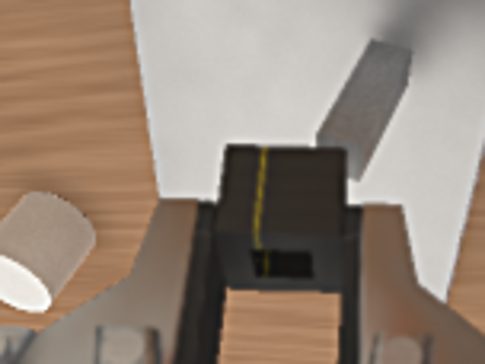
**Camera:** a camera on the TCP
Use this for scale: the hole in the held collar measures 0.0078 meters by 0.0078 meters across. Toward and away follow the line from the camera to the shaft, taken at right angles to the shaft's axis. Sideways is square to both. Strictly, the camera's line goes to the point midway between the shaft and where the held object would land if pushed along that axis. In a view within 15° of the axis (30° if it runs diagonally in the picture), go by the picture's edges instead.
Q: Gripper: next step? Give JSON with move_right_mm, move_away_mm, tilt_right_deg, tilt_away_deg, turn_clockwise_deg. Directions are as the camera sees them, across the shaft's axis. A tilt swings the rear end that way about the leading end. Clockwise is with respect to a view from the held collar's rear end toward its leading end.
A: {"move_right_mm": 4.6, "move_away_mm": 1.2, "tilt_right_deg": -20, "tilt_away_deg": -5, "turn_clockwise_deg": 2}
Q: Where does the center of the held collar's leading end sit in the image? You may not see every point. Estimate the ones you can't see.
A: (290, 178)
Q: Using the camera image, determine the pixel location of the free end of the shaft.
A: (338, 158)
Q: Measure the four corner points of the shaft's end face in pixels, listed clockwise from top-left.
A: (316, 133), (363, 147), (359, 182), (314, 168)
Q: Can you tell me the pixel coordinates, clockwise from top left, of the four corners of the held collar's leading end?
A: (223, 142), (347, 145), (348, 210), (238, 207)
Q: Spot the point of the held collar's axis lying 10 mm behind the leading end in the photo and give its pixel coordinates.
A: (284, 241)
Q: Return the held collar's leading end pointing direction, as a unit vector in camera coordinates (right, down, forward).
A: [0.01, -0.87, 0.49]
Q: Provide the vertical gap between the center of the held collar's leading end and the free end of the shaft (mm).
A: 9.0
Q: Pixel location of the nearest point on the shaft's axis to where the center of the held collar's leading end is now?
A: (316, 199)
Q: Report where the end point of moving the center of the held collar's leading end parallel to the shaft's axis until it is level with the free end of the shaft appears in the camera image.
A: (313, 137)
